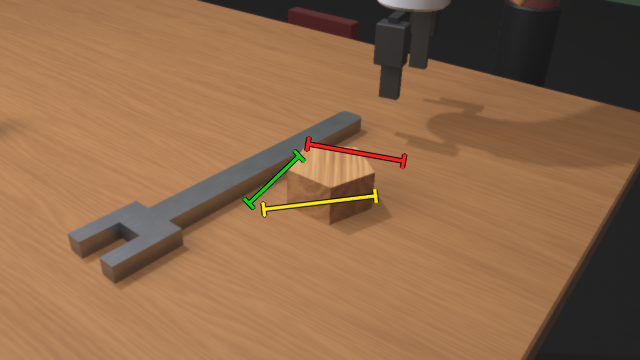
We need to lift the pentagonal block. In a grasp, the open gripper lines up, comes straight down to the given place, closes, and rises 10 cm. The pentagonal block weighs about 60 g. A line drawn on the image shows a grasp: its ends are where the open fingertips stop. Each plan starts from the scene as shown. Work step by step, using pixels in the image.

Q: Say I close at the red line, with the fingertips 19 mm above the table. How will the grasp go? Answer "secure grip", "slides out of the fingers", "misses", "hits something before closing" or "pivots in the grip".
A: Open fingertips: (307, 143) and (403, 161)
Way in: clear.
Between the pads: nothing. They close 7 mm to the side of it.
Answer: misses

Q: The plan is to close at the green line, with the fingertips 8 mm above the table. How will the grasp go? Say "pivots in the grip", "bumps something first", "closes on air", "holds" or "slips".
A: Open fingertips: (248, 203) and (299, 155)
Way in: a finger hits the wrench at (306, 148).
Answer: bumps something first
